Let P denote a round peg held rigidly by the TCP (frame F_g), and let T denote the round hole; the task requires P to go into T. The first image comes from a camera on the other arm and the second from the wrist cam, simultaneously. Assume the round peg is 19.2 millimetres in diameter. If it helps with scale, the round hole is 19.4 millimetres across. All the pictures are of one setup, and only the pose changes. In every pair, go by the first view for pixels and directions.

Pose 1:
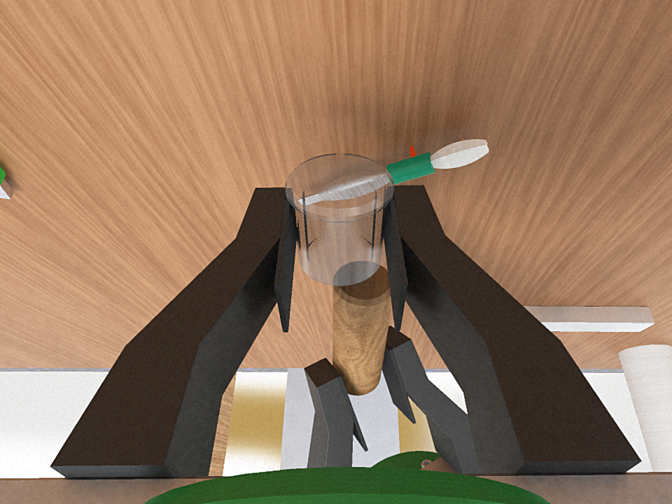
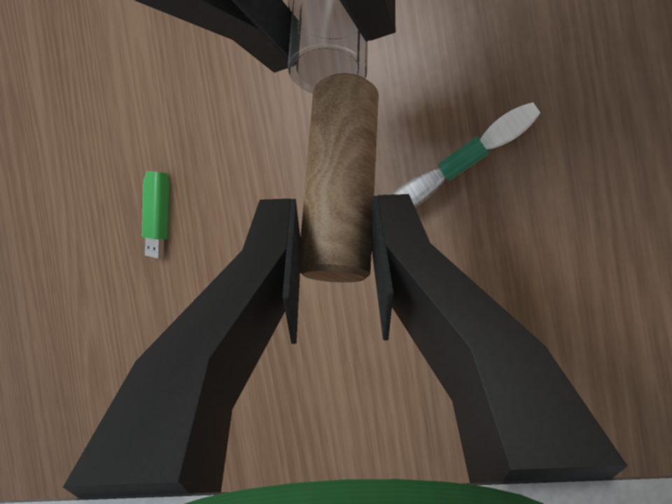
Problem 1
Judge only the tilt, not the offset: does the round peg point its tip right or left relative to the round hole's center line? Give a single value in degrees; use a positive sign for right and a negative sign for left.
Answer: 1

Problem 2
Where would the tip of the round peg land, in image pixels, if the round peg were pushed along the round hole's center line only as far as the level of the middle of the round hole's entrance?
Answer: (364, 258)

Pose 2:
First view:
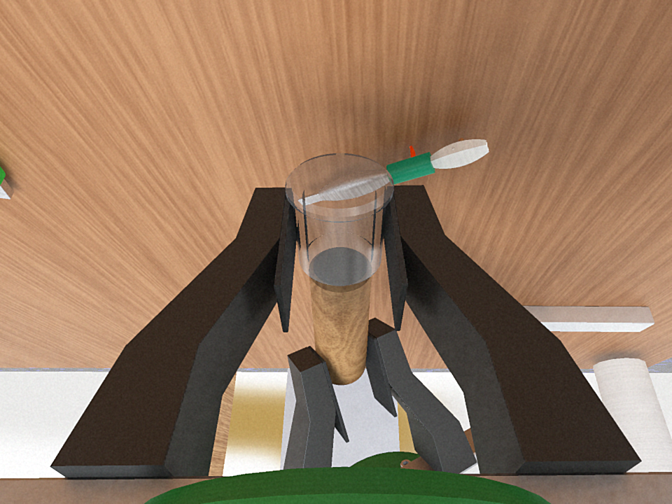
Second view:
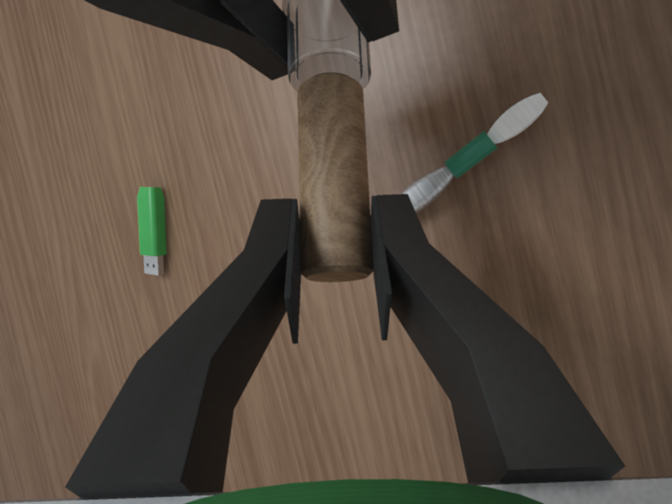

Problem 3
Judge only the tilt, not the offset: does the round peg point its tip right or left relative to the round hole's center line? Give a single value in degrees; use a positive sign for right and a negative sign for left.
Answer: 0

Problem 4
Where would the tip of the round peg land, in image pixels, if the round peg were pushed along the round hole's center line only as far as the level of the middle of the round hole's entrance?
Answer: (340, 255)

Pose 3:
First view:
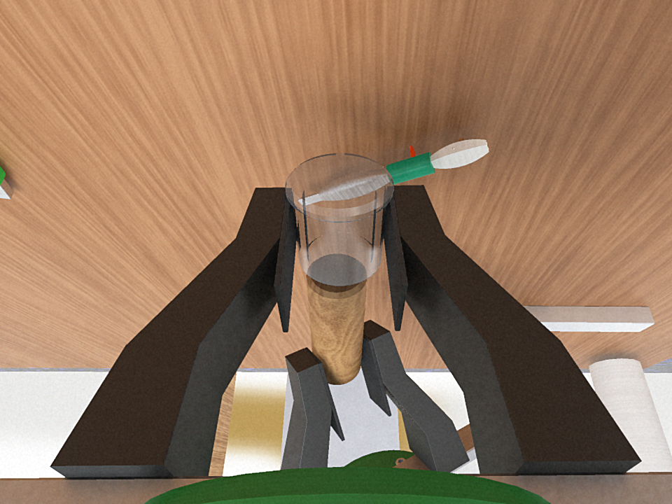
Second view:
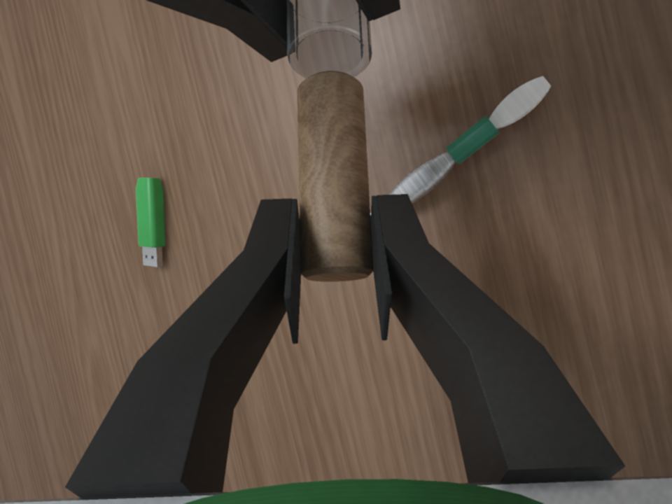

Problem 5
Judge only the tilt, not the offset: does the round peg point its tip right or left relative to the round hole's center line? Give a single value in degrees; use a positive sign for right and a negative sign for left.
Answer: 1

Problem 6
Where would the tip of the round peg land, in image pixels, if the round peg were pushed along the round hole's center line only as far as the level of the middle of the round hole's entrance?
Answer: (336, 252)

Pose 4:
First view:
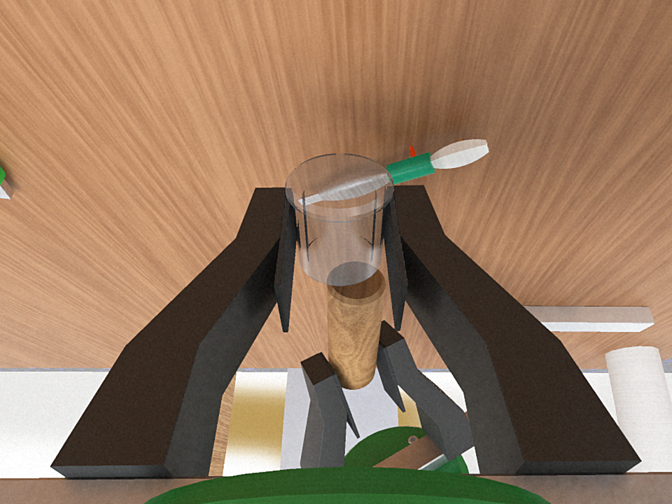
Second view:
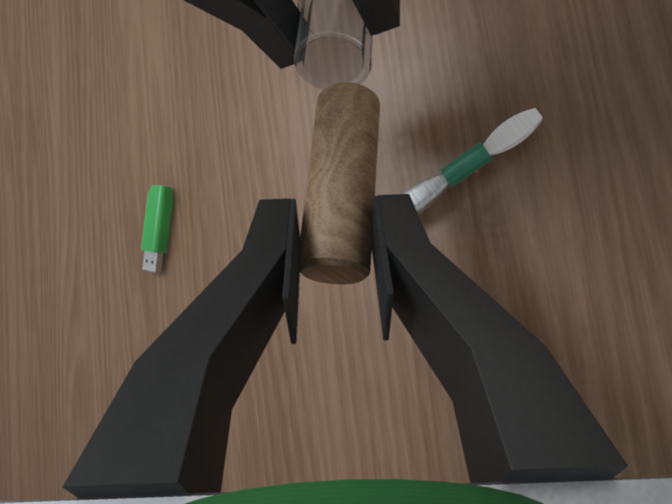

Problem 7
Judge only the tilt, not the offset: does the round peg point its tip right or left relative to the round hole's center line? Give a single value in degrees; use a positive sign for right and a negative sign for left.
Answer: 1

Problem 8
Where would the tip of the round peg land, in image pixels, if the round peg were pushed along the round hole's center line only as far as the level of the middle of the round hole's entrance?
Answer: (357, 248)

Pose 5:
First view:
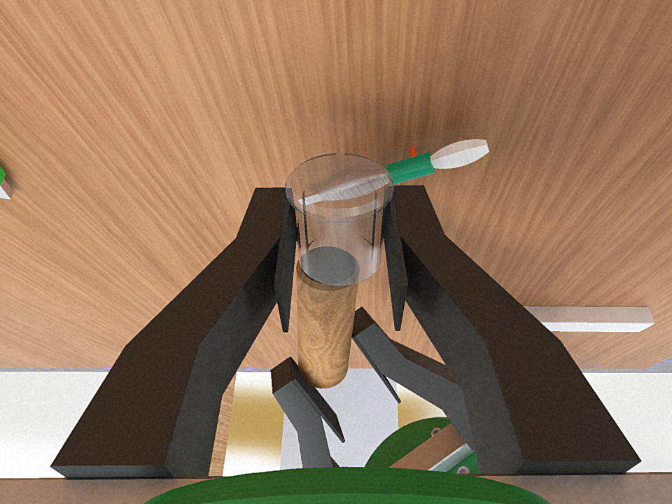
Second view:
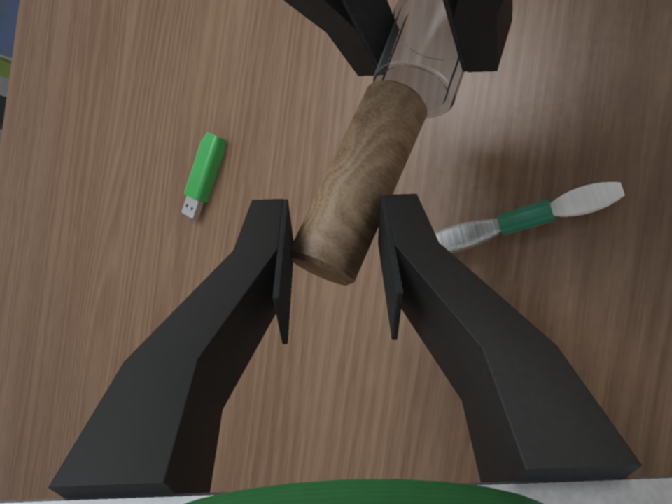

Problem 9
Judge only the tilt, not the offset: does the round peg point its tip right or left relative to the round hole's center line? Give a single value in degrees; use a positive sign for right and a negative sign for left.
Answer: 4

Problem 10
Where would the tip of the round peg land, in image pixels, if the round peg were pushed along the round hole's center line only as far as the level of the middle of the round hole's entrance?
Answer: (328, 257)

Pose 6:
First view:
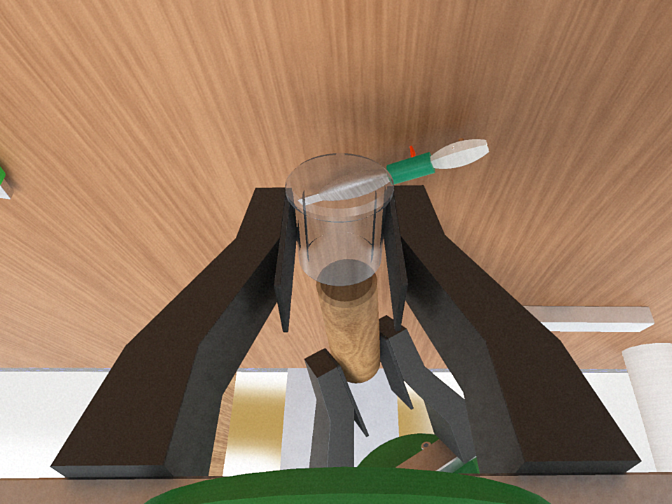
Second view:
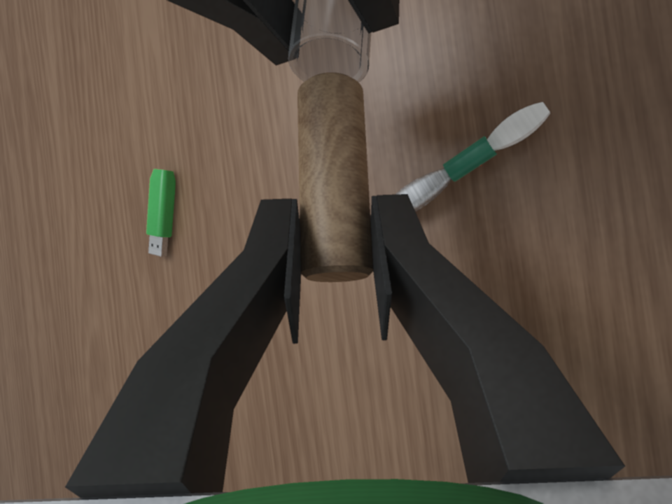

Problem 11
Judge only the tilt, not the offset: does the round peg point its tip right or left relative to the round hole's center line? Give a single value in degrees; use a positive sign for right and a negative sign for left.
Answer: -5

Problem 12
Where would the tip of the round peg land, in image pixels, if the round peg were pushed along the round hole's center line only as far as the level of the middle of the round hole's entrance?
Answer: (346, 257)
